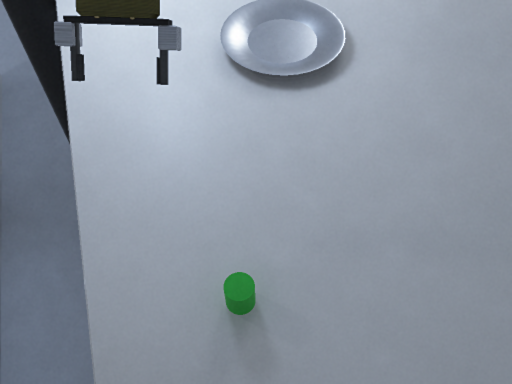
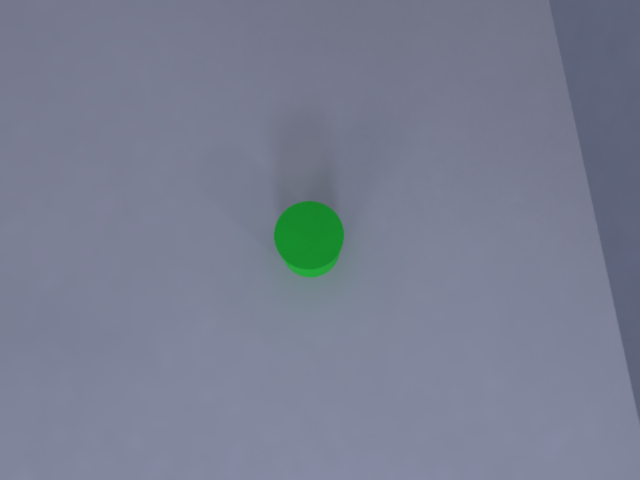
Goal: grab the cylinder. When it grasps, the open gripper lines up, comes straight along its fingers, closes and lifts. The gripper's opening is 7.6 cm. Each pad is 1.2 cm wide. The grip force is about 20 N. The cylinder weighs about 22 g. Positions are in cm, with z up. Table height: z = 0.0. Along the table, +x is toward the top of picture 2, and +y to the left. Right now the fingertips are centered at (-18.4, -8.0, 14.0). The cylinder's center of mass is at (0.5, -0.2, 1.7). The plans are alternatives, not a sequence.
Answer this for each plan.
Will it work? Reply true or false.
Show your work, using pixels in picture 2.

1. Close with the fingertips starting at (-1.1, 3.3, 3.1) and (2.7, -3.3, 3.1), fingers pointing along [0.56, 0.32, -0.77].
Open fingertips: (226, 272) and (376, 187)
Their height above the table: 3.1 cm
Way in: clear.
The fingers overlap it by 0.8 cm from their tips.
Width at the pads: 2.9 cm
Once gripped, the pads press on it head-on.
Weight: about 22 g
Center of mass: (309, 242)
The pads can hold that.
Answer: true

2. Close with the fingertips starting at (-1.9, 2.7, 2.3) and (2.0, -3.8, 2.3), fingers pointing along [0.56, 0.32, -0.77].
Open fingertips: (242, 292) and (386, 209)
Their height above the table: 2.3 cm
Way in: clear.
The fingers overlap it by 1.4 cm from their tips.
Width at the pads: 2.9 cm
Once gripped, the pads press on it about 5° from head-on.
Weight: about 22 g
Center of mass: (309, 242)
The pads can hold that.
Answer: true

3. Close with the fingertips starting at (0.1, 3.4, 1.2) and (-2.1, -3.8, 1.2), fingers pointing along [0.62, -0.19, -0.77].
Open fingertips: (234, 251) and (386, 297)
Their height above the table: 1.2 cm
Way in: clear.
The fingers overlap it by 0.8 cm from their tips.
They only catch its edge, so the first finger pushes it aside.
Answer: false

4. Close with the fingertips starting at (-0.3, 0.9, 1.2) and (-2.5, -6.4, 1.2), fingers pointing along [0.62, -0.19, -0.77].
Open fingertips: (286, 260) and (440, 307)
Their height above the table: 1.2 cm
Way in: a finger hits the cylinder at (283, 258).
Answer: false

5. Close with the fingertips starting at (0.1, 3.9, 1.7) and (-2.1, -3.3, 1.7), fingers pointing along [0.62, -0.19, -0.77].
Open fingertips: (220, 251) and (376, 298)
Their height above the table: 1.7 cm
Way in: clear.
The fingers overlap it by 0.5 cm from their tips.
They only catch its edge, so the first finger pushes it aside.
Answer: false
